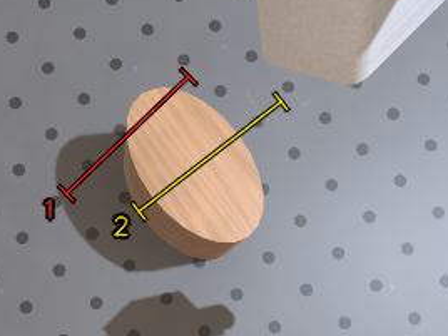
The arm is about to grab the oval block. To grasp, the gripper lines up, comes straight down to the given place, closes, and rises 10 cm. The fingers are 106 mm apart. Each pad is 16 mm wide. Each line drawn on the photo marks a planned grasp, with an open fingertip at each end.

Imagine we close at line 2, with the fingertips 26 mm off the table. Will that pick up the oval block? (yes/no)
yes
